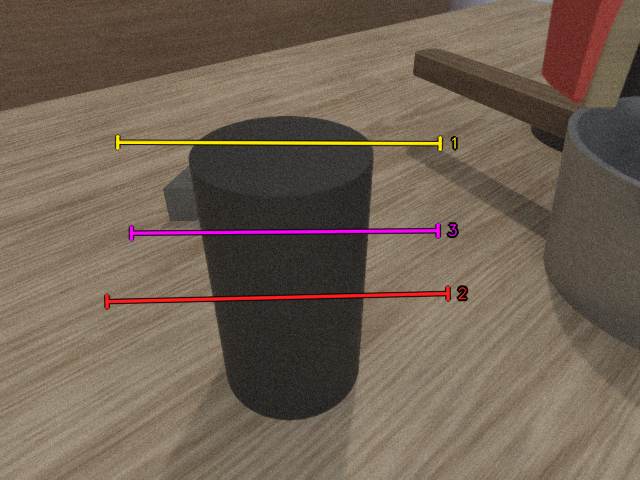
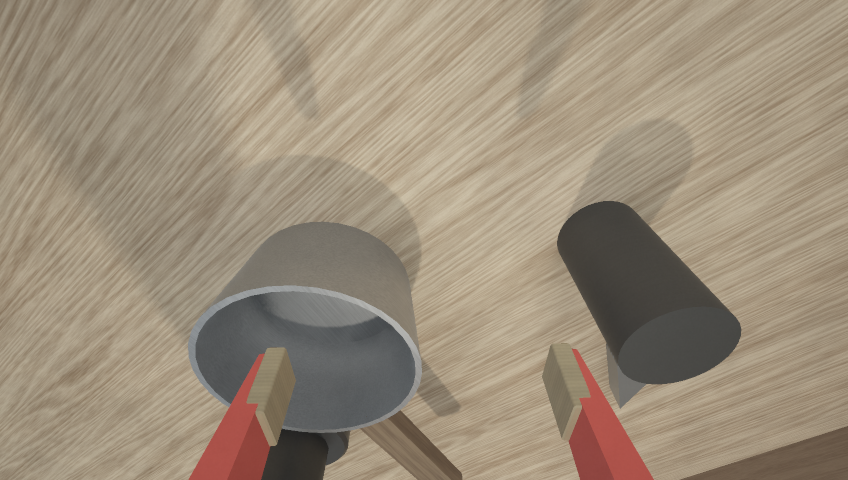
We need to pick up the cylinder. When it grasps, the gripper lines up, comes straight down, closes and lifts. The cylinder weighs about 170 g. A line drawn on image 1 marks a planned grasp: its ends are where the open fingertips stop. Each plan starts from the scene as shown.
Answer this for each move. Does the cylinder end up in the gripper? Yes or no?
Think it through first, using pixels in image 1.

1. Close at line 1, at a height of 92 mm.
Open fingertips: [117, 142] and [440, 143]
Way in: clear.
Between the pads: nothing. They close 2 mm short of it.
Answer: No

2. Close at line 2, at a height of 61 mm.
Open fingertips: [107, 301] and [448, 293]
Way in: clear.
The fingers overlap it by 28 mm from their tips.
They meet a corner or a slope.
That's too steep for friction to hold.
Answer: No
